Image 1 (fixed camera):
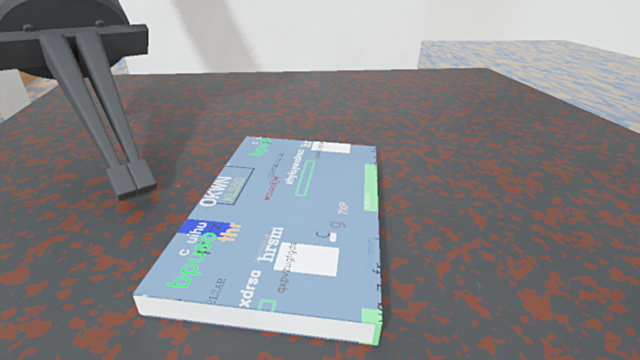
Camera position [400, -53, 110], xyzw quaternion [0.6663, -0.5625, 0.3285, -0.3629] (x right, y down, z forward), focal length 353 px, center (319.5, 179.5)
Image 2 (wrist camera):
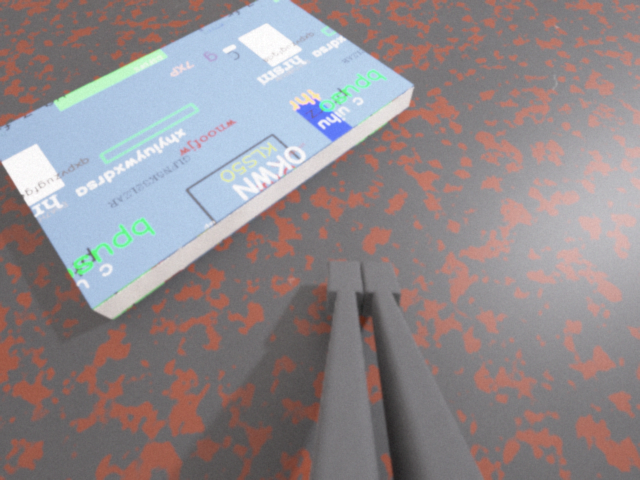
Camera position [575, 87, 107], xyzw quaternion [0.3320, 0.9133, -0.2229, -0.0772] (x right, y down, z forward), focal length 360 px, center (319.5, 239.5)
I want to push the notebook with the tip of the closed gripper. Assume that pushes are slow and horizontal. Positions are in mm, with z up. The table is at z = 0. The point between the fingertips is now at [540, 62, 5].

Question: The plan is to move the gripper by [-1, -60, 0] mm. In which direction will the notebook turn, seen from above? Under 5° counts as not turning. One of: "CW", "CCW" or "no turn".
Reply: no turn
